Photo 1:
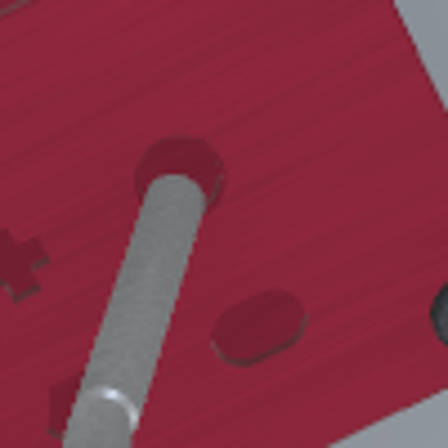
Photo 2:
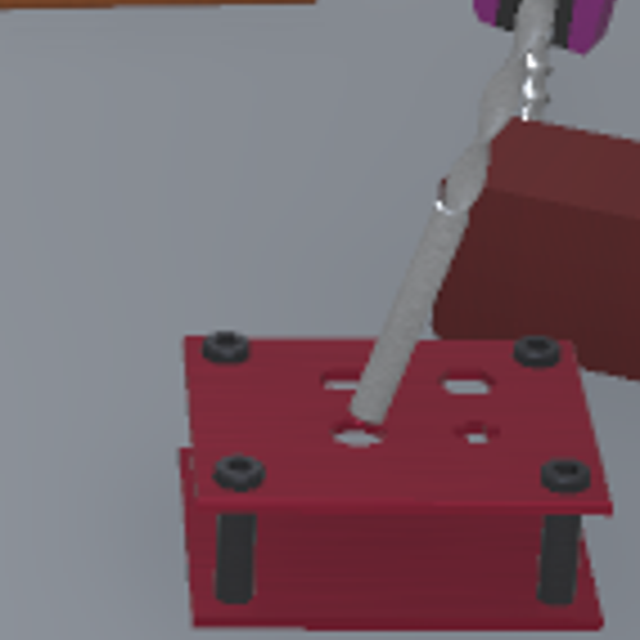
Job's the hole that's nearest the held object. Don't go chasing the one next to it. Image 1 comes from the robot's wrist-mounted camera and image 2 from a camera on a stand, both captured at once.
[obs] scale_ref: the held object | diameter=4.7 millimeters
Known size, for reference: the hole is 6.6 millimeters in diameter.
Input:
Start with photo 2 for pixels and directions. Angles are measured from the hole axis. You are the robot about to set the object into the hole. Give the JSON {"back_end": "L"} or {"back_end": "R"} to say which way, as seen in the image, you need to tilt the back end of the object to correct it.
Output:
{"back_end": "L"}
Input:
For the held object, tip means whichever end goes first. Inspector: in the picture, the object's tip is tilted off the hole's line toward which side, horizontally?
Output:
Left
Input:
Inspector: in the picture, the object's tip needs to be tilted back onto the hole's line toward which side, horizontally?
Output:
Right
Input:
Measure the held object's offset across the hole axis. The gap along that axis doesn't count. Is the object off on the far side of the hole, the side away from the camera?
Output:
Yes
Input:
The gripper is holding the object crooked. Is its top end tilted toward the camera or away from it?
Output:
away
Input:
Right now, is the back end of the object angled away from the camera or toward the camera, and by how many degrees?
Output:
Away from the camera, 8 degrees
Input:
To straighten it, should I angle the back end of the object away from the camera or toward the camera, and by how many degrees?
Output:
Toward the camera, 8 degrees
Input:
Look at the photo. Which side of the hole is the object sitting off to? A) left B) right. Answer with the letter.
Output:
B
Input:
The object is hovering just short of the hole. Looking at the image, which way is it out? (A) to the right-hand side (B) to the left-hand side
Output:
A
